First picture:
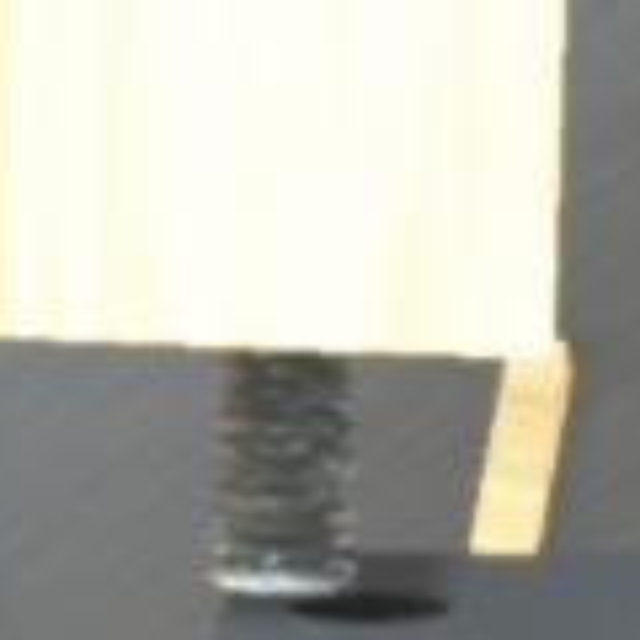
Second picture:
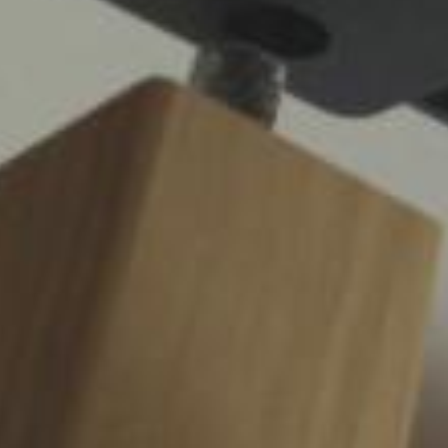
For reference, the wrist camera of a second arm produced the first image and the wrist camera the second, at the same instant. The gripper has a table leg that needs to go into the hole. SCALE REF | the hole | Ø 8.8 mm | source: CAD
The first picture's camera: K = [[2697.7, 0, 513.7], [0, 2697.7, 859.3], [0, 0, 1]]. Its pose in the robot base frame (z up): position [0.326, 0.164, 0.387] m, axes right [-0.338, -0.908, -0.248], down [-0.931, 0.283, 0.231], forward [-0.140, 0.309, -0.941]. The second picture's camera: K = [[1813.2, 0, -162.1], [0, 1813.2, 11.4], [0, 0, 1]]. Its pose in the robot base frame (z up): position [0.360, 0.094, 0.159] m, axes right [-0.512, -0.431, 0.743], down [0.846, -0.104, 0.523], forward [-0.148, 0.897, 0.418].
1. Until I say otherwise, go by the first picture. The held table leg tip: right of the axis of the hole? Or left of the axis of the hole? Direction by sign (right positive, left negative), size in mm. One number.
-4.7
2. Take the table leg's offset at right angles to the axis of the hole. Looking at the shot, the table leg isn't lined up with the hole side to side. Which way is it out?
Left
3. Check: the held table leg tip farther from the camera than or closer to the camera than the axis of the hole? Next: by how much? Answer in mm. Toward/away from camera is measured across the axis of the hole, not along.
0.3 mm farther
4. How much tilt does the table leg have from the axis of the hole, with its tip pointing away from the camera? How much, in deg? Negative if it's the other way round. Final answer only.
-2
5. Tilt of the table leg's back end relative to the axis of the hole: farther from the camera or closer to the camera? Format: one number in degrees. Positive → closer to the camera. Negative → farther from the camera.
-2
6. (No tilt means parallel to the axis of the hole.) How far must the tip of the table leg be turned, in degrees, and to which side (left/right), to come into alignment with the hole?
2 degrees, right
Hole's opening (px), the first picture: (370, 607)
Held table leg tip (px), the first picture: (281, 583)
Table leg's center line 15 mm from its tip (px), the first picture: (286, 298)
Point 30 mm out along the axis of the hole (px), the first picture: (362, 24)
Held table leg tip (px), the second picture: (240, 63)
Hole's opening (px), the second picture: (276, 32)
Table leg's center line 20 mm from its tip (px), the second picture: (189, 273)
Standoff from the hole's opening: 1.3 mm
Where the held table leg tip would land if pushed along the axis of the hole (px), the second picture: (243, 49)
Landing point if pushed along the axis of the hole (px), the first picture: (282, 607)
